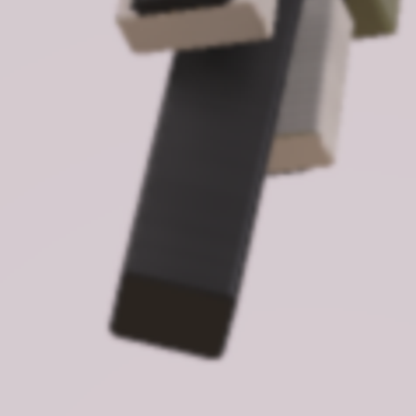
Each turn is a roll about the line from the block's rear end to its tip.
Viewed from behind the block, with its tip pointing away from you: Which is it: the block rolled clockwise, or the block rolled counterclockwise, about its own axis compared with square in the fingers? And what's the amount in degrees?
28° counterclockwise
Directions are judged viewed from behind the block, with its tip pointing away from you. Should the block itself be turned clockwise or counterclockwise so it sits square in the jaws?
clockwise
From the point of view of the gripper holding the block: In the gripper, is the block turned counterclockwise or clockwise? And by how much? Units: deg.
28° counterclockwise
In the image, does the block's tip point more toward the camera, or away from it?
toward
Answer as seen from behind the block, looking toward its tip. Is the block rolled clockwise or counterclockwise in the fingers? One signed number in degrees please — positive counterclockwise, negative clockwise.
+28
